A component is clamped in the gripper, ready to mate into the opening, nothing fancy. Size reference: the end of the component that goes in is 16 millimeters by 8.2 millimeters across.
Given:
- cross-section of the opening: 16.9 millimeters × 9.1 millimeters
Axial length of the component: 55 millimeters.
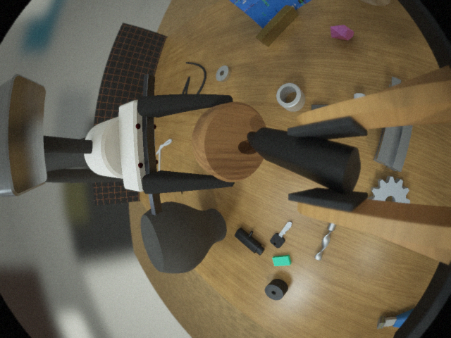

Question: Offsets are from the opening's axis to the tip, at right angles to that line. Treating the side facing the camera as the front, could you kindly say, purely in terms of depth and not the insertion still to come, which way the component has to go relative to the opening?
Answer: Toward the back
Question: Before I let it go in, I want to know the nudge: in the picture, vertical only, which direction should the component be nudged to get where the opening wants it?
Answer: Down
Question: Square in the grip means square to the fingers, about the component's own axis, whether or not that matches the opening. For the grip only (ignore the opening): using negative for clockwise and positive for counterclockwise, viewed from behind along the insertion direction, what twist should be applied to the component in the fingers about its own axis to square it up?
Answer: 31°
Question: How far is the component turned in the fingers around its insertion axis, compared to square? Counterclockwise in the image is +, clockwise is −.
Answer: -31°
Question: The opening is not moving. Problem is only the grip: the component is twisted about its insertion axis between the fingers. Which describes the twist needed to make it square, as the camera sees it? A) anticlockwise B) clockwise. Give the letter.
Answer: A
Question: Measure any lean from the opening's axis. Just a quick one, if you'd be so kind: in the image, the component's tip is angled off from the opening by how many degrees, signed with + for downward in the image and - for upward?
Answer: -4°
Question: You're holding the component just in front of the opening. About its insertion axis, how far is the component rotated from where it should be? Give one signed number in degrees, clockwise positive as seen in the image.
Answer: +31°
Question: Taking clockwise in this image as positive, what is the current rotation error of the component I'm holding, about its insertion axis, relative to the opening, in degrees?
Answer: +31°
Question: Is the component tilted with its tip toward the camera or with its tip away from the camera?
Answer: It's tilted 3° with its tip away from the camera.
